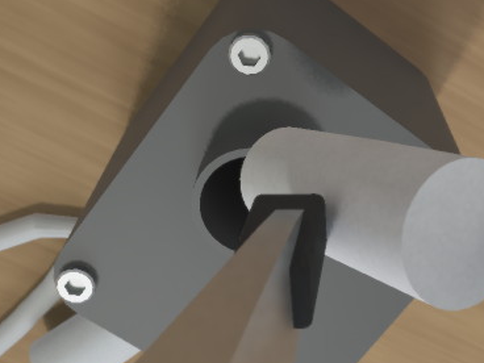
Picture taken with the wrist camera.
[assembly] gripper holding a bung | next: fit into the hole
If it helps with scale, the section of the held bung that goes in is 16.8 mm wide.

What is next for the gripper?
Tilt the bung's tail end 28 degrees left and 14 degrees to the far side, pivoting on its leading end. Shift the bung 4.7 mm left and 11.0 mm to the far side. Then guide it straight in.
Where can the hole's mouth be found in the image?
(253, 206)
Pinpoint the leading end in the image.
(286, 177)
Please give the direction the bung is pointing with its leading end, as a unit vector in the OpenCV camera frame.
[-0.59, -0.18, 0.79]
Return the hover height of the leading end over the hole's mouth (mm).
14.1 mm
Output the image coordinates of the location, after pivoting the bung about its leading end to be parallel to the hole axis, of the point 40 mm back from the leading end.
(281, 308)
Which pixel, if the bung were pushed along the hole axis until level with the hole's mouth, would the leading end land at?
(288, 146)
